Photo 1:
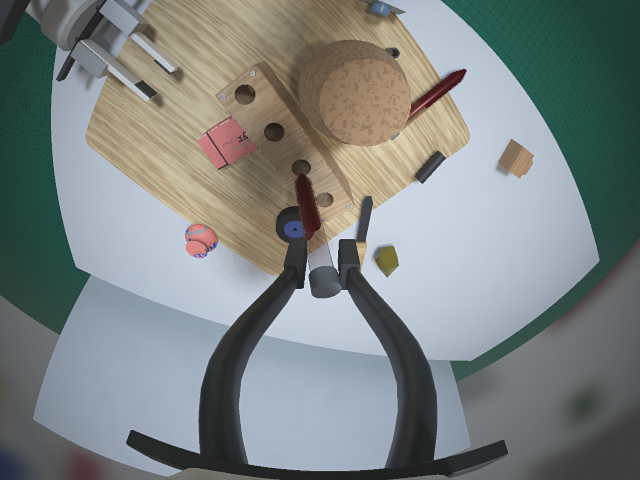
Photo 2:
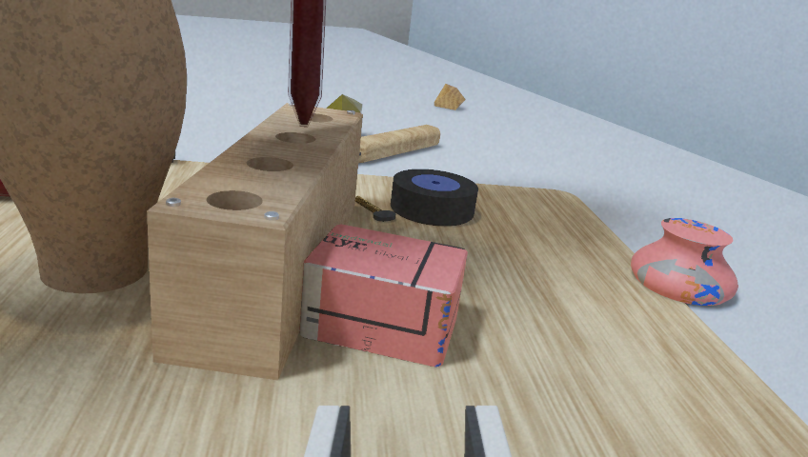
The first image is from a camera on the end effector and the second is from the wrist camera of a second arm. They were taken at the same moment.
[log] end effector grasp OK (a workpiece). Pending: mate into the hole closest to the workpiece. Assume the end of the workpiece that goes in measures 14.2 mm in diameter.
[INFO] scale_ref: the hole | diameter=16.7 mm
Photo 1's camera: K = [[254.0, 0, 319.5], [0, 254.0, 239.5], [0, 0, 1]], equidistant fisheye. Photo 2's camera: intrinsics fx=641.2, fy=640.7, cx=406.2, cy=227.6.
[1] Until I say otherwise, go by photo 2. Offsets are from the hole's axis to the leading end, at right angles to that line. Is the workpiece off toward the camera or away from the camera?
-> away from the camera
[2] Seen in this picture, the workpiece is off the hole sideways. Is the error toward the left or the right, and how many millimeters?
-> Toward the right, 3 mm
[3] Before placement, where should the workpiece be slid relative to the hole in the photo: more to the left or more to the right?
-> It should be slid more to the left.
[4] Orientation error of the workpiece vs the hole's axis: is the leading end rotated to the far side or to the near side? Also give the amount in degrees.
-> 10° to the near side
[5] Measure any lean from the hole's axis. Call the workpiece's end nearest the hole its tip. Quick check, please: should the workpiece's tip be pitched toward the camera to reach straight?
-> No
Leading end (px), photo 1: (301, 174)
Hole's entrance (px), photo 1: (301, 168)
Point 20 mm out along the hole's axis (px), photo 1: (300, 179)
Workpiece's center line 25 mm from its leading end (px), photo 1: (305, 192)
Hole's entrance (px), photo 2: (295, 137)
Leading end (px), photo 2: (303, 126)
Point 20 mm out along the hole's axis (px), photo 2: (298, 90)
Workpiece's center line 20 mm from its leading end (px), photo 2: (305, 78)
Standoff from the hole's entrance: 4 mm
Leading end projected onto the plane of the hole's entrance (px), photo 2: (303, 136)
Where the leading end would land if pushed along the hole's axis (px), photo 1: (301, 172)
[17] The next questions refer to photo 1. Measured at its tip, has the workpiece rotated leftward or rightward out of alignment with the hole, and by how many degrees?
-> Leftward, 8°
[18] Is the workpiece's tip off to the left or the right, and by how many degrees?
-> The left, 8°
